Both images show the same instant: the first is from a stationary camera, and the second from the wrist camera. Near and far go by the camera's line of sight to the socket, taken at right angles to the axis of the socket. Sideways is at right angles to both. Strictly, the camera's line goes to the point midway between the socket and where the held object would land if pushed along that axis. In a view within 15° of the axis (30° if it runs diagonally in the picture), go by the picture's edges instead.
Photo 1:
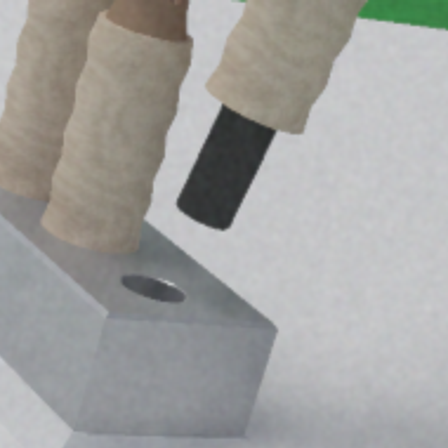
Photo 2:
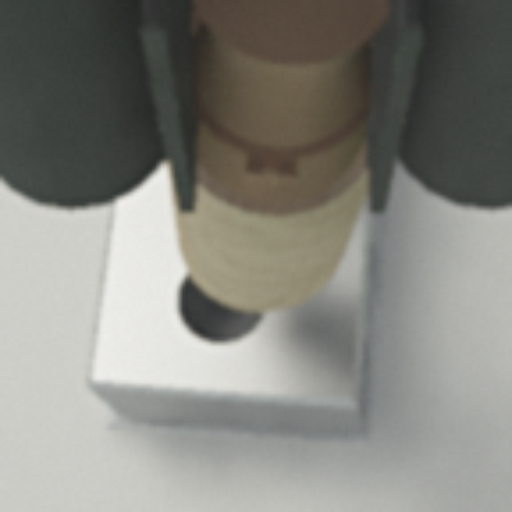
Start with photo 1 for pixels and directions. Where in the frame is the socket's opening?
(153, 288)

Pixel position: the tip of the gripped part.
(202, 216)

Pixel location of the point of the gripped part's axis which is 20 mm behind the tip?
(261, 92)

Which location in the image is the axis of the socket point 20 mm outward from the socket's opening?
(191, 160)

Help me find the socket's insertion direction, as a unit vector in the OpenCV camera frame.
[-0.25, 0.86, 0.45]

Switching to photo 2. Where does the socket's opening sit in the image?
(221, 299)

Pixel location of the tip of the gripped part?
(257, 266)

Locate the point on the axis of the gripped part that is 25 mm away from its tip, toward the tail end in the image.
(264, 206)

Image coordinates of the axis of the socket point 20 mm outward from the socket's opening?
(194, 245)

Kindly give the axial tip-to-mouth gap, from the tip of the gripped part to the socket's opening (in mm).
11.5 mm

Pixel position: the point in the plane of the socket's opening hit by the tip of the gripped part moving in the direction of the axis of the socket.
(268, 296)

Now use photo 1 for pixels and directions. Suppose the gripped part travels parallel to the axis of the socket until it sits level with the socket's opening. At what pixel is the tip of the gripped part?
(180, 288)

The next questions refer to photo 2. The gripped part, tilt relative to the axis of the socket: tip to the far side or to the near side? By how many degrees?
far side, 8°

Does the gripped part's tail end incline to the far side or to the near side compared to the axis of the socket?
near side

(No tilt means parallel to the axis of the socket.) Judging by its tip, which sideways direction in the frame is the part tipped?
Left

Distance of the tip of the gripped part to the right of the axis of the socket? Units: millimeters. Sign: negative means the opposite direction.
4.9

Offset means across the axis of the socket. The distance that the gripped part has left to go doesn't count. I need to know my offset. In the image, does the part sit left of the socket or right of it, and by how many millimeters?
Right of it, 4.9 mm

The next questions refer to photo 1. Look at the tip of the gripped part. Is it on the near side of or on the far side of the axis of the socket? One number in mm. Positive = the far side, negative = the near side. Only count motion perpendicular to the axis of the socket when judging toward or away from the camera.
3.6
